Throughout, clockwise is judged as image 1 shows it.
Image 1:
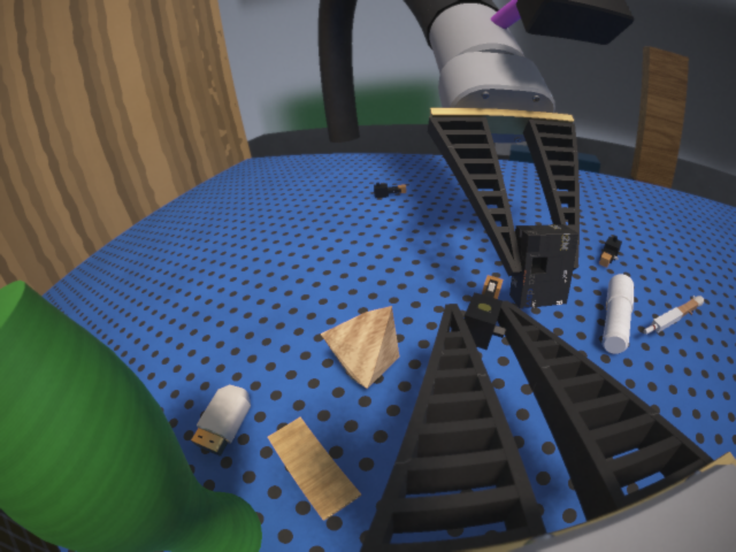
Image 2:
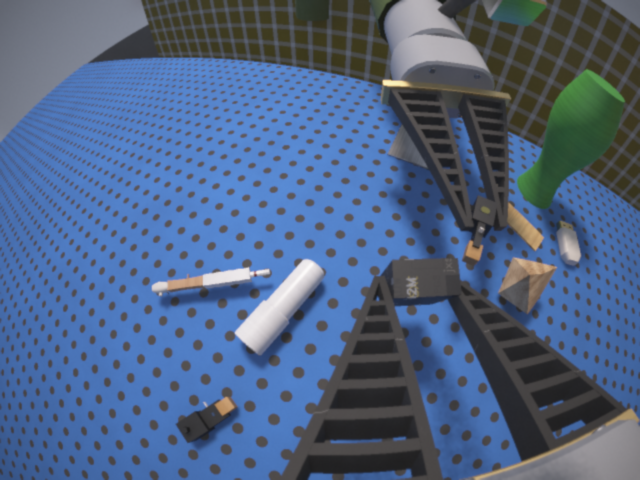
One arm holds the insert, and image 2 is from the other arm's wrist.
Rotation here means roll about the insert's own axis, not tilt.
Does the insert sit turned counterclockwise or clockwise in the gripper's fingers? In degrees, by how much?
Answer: Clockwise, 5 deg
